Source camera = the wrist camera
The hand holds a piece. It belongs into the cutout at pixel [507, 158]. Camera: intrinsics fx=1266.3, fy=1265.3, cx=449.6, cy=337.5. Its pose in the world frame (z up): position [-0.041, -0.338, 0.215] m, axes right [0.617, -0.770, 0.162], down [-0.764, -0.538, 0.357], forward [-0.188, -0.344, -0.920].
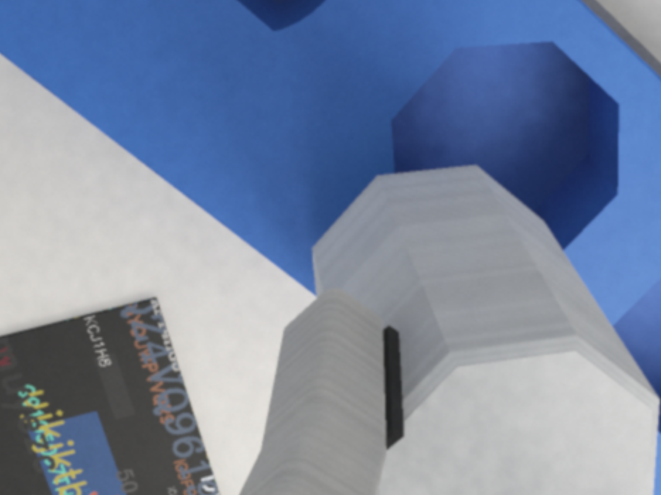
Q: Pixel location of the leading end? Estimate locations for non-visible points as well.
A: (429, 274)

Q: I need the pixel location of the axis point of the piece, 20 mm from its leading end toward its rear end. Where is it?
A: (459, 343)

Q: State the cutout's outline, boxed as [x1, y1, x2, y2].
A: [392, 42, 619, 266]

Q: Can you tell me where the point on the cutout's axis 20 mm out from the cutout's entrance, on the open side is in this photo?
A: (529, 201)

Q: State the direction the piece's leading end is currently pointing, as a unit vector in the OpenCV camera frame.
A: [-0.21, -0.49, 0.85]

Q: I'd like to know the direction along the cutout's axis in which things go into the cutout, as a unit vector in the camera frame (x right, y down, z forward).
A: [-0.11, -0.41, 0.90]

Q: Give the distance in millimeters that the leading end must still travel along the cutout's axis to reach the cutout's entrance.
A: 11.2 mm

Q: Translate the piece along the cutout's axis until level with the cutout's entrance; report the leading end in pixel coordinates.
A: (422, 246)

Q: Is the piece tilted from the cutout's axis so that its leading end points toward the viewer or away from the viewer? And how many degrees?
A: 7 degrees toward

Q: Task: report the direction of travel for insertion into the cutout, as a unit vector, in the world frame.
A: [0.08, 0.00, -1.00]

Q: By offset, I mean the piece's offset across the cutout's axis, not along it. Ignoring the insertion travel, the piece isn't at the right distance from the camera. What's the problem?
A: It's too far from the camera.

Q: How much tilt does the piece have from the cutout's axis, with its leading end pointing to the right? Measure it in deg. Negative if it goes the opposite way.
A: -4

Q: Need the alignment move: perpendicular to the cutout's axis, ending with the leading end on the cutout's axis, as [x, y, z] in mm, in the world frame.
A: [18.3, -1.3, 1.5]

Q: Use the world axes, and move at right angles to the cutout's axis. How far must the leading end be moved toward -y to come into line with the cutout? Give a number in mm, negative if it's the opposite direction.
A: 1.3

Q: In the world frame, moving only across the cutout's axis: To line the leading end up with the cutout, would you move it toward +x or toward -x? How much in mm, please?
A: 18.3 mm +x
